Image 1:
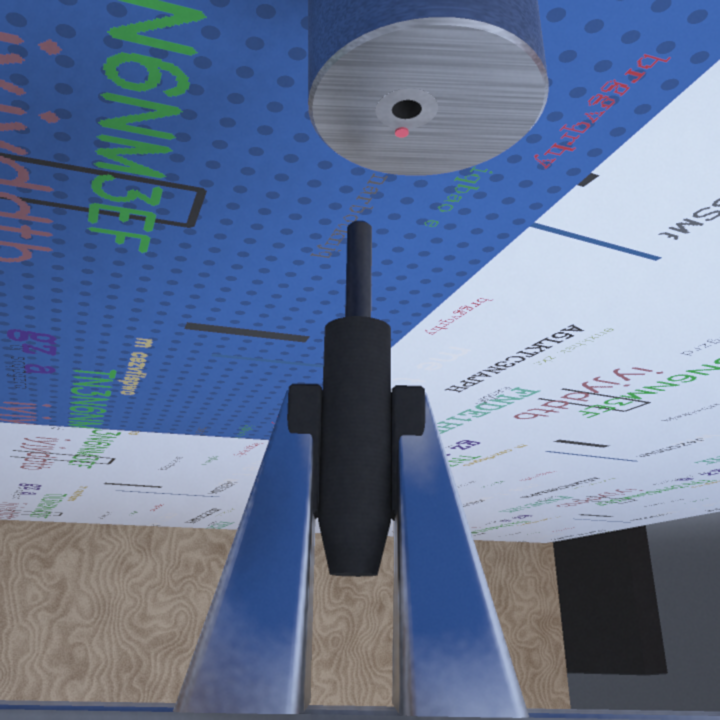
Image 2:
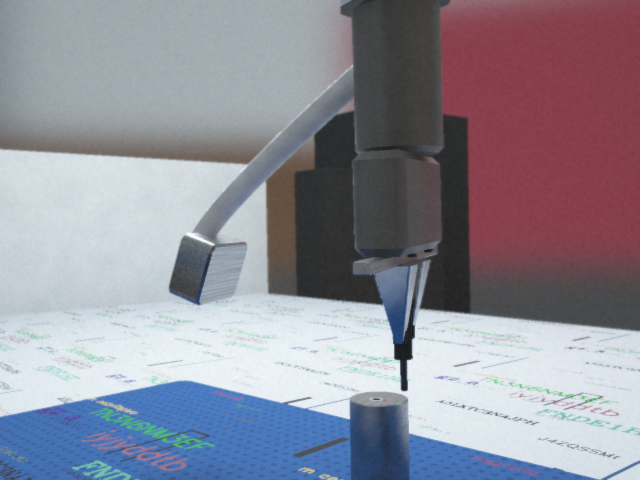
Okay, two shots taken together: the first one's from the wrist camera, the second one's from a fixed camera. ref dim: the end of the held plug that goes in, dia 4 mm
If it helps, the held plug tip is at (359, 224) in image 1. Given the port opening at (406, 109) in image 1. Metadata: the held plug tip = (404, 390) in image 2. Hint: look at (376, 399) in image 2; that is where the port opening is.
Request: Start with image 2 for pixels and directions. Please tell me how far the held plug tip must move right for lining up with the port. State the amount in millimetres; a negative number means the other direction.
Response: -15.5

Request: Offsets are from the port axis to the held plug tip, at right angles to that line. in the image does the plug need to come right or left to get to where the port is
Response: left

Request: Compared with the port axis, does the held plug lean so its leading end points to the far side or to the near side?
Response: far side

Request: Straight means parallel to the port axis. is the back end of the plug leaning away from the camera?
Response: no

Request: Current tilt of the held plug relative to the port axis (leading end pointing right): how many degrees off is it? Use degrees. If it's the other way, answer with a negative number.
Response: 1

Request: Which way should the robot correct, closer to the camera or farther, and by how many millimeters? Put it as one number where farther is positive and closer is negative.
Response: +11.9 mm

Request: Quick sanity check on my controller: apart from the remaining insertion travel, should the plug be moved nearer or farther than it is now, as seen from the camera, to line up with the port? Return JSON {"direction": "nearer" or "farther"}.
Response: {"direction": "farther"}
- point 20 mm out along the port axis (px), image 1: (413, 234)
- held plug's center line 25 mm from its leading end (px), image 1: (357, 372)
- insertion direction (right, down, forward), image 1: [-0.03, -0.94, 0.34]
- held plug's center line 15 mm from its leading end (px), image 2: (403, 363)
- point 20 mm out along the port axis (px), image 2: (375, 364)
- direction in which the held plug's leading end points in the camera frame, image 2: [0.03, 1.00, 0.06]
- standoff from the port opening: 7.7 mm
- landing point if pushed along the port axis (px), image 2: (404, 405)
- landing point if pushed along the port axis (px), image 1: (358, 182)
